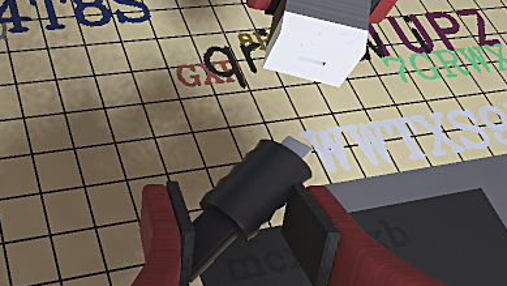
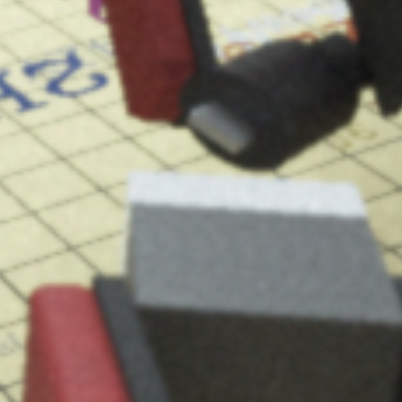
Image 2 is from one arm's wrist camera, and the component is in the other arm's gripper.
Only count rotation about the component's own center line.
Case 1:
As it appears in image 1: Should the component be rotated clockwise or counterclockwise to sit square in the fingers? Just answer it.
Clockwise
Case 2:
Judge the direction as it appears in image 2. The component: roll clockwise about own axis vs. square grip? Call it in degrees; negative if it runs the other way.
25
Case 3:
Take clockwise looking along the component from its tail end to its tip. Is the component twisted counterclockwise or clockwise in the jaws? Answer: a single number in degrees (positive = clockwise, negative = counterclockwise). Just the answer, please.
-25
